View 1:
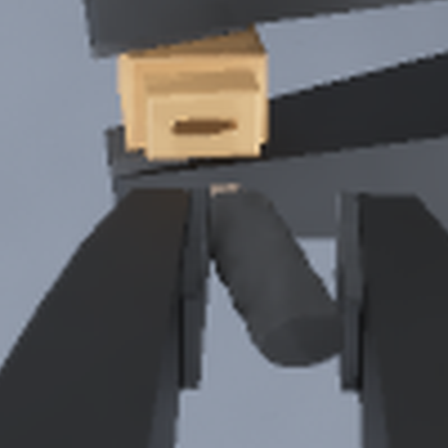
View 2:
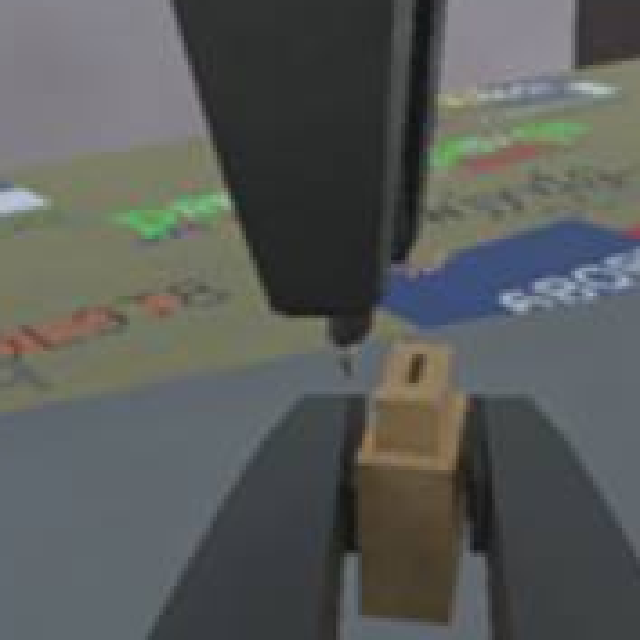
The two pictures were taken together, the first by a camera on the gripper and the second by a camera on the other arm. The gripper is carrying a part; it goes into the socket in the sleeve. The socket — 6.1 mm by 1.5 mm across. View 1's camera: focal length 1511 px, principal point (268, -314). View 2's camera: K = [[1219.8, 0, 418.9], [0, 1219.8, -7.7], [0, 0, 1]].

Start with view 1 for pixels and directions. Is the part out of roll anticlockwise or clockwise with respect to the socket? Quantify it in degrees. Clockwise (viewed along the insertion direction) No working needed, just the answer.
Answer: 0°
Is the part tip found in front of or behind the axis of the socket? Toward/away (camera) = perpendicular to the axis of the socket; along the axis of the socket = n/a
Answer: behind
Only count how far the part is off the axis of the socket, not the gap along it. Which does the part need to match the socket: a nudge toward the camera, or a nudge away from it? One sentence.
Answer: It needs a nudge toward the camera.
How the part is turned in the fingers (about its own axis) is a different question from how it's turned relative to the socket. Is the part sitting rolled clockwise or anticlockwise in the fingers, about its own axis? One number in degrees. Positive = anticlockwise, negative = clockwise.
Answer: 1
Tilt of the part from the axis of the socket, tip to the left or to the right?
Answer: left
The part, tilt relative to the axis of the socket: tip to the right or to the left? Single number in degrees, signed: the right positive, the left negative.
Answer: -7
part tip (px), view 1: (217, 190)
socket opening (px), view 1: (204, 127)
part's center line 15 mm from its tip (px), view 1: (261, 263)
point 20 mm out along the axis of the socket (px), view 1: (231, 223)
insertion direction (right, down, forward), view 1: [-0.15, -0.11, 0.98]
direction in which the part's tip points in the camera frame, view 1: [-0.28, -0.10, 0.95]
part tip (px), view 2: (352, 366)
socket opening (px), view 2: (415, 368)
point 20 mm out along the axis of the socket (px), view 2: (416, 180)
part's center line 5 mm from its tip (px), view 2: (350, 324)
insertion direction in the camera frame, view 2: [0.00, 0.98, 0.21]
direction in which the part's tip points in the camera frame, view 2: [0.01, 0.94, 0.34]
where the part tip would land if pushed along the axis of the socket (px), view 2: (352, 369)
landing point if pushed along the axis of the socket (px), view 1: (217, 188)
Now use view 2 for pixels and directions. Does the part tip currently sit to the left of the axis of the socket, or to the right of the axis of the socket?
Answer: left
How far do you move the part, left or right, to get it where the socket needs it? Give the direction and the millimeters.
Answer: 6.3 mm right
